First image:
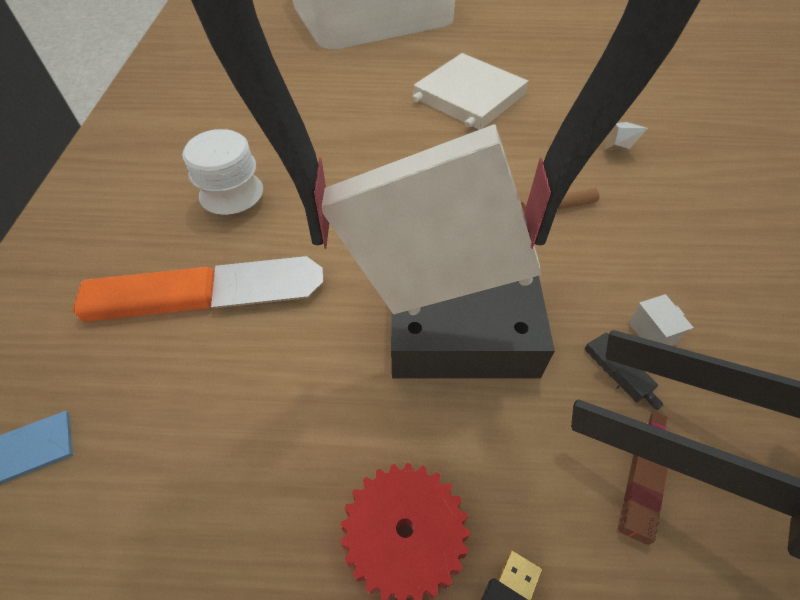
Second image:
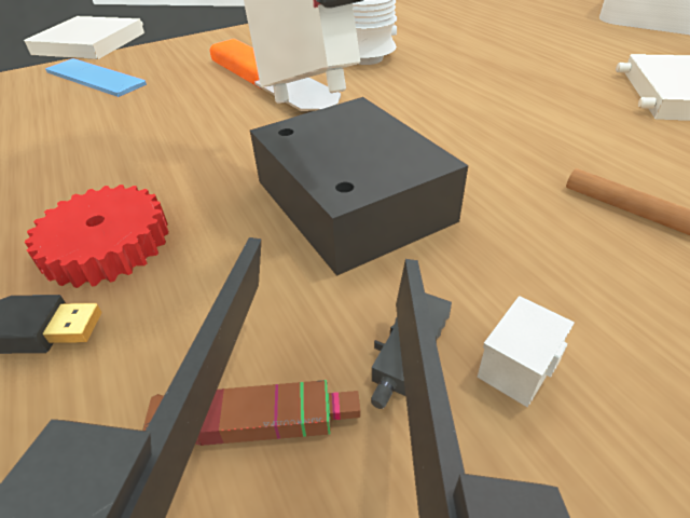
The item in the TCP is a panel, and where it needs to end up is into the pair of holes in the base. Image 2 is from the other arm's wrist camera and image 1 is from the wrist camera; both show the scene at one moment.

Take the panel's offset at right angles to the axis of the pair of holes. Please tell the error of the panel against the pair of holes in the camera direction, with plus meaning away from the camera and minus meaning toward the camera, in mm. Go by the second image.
+2.3 mm
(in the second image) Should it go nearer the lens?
Yes
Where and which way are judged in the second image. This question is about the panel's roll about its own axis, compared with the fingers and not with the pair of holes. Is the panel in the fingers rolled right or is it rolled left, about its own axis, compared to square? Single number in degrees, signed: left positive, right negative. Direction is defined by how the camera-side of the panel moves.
+1
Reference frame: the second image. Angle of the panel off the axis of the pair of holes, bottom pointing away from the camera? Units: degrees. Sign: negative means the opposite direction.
-24
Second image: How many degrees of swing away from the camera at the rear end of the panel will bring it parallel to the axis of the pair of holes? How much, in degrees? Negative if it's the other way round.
-24
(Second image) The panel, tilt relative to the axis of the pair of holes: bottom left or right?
Right
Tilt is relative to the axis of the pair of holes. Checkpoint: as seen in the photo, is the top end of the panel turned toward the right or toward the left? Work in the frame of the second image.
left
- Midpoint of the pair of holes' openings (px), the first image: (468, 327)
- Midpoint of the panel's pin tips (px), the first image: (468, 296)
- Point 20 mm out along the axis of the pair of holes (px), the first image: (473, 301)
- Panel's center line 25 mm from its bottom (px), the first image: (447, 254)
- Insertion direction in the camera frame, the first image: [0.00, 0.59, 0.81]
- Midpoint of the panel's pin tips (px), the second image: (306, 98)
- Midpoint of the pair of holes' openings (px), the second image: (312, 157)
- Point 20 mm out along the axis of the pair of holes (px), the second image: (308, 106)
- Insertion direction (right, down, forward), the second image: [0.05, 0.75, 0.66]
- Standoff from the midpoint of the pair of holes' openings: 21.8 mm
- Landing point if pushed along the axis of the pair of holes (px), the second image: (312, 154)
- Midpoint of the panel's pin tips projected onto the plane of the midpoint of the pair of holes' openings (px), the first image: (463, 326)
